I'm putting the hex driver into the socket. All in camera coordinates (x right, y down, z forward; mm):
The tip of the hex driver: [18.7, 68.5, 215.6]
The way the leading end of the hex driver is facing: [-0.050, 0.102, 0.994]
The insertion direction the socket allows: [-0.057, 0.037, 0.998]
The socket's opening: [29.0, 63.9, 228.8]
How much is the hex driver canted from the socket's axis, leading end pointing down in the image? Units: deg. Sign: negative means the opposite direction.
4
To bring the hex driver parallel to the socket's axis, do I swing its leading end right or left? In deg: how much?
0°
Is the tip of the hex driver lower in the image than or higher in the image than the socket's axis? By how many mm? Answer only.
5 mm lower
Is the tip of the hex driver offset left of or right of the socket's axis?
Left
